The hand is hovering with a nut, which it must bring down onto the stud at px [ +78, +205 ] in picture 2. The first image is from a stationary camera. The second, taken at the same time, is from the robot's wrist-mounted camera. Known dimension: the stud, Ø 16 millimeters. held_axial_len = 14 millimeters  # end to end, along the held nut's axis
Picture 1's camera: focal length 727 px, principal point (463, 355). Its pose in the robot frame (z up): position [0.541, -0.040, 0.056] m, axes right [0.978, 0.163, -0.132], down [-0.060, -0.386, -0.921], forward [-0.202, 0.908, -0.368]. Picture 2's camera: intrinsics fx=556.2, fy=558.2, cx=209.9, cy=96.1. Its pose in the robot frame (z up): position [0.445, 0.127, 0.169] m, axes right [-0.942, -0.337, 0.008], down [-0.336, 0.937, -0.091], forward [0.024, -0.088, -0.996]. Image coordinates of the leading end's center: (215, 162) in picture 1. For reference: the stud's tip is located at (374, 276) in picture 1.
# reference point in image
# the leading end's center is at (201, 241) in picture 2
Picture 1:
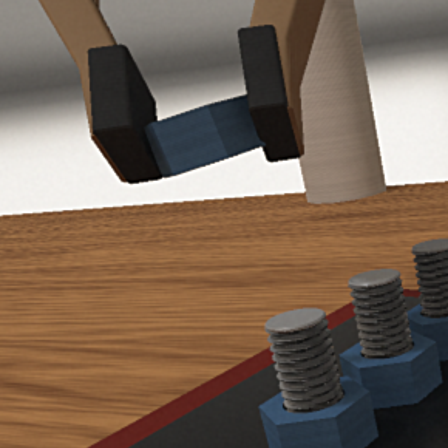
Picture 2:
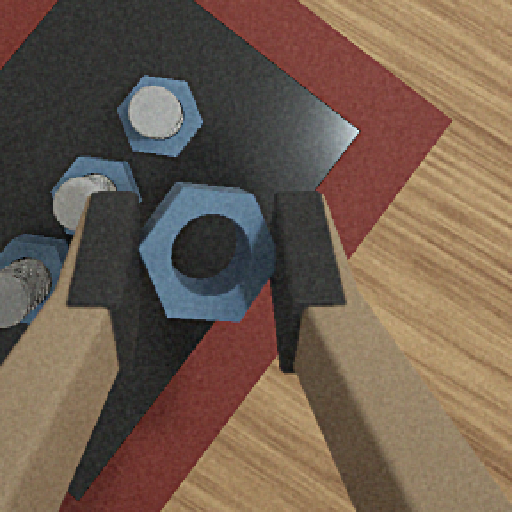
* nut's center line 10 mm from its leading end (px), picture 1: (199, 125)
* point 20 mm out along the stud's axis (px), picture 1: (361, 207)
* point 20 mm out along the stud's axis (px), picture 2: (61, 212)
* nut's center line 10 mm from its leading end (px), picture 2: (208, 251)
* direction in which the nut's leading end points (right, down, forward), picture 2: [-0.17, 0.06, 0.98]
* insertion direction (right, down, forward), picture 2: [-0.01, 0.09, 1.00]
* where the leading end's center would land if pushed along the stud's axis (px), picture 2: (202, 220)
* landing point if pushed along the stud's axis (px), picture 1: (248, 294)
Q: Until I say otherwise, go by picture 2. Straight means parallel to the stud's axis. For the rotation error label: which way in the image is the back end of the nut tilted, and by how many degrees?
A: Right, 9.2°
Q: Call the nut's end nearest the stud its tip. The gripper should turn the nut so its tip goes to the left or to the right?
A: So the tip goes to the right.
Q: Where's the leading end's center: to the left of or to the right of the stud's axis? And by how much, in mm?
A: right, 36.5 mm
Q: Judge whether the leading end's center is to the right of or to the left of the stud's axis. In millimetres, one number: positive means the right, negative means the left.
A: 36.5
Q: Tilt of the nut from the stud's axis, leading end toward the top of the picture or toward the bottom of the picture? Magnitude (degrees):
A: up, 1.7°
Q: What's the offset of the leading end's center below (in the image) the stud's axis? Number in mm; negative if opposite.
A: 4.4
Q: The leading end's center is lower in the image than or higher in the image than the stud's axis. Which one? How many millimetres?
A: lower, 4.4 mm
